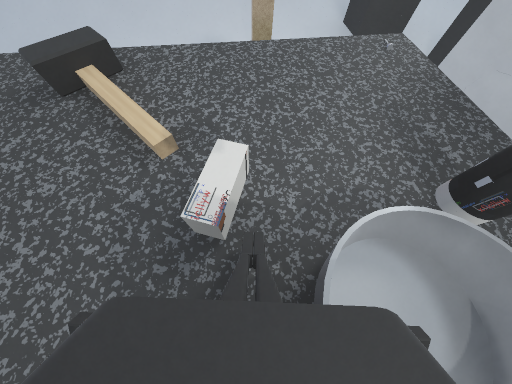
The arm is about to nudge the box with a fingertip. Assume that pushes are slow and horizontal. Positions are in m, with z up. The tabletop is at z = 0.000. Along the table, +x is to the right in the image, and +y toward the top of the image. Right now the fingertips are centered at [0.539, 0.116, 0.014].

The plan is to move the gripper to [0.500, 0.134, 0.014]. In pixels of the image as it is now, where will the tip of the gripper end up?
[208, 216]

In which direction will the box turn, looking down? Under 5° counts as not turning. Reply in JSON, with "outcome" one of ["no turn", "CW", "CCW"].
{"outcome": "CW"}

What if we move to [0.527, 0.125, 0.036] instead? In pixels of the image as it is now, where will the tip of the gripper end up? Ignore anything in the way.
[237, 218]

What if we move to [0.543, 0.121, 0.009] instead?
[258, 234]
